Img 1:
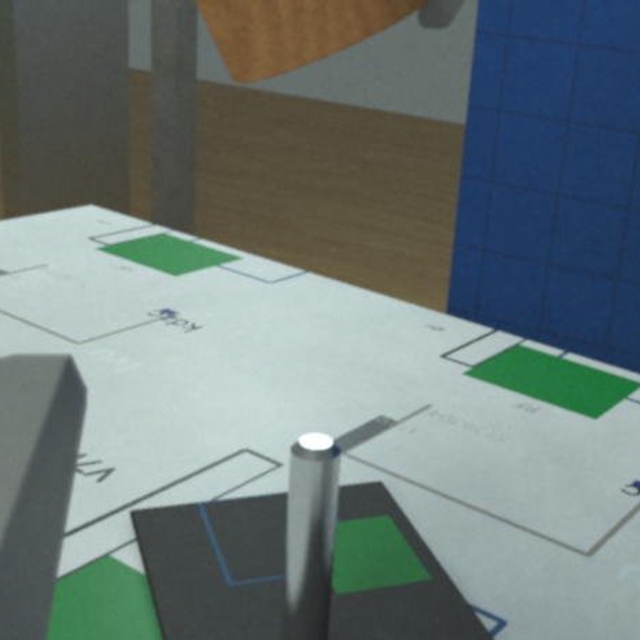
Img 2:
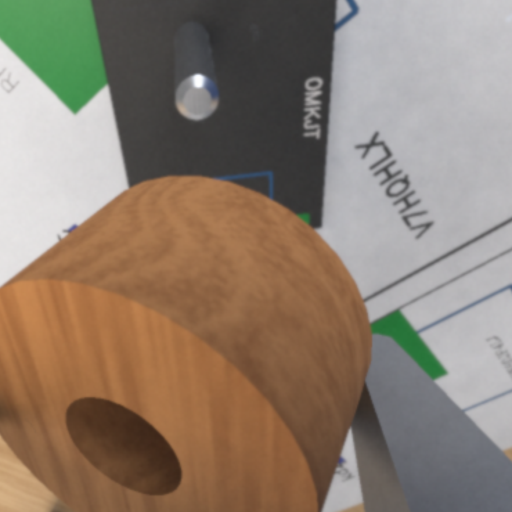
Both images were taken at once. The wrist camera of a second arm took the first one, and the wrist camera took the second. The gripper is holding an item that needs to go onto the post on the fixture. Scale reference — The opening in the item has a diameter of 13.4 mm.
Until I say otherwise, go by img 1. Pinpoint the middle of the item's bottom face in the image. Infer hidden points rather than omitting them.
[332, 37]
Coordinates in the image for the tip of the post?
[316, 441]
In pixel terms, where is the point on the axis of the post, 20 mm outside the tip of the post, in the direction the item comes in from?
[321, 351]
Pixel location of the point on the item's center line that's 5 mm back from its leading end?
[321, 11]
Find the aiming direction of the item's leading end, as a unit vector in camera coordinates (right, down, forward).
[0.37, 0.84, 0.40]
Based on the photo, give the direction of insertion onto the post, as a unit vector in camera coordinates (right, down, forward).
[-0.09, 0.94, 0.34]
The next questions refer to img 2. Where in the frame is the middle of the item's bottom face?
[211, 322]
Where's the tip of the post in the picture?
[197, 100]
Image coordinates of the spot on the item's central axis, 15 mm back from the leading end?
[154, 402]
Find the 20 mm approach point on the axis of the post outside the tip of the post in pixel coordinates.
[200, 135]
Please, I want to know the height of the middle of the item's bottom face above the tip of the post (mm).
80.2 mm
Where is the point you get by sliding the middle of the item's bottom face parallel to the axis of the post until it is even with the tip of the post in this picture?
[192, 94]
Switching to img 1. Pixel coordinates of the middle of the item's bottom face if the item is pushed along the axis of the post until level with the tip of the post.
[309, 438]
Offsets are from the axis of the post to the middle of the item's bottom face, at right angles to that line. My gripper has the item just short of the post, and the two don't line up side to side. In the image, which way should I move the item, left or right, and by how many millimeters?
Right, 1.4 mm
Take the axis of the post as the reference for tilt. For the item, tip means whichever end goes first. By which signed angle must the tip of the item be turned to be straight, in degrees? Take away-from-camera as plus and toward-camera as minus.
-3°
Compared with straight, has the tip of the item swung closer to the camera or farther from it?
farther
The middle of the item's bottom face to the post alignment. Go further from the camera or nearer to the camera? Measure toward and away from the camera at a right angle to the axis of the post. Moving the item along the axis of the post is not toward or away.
nearer
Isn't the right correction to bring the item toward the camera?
Yes
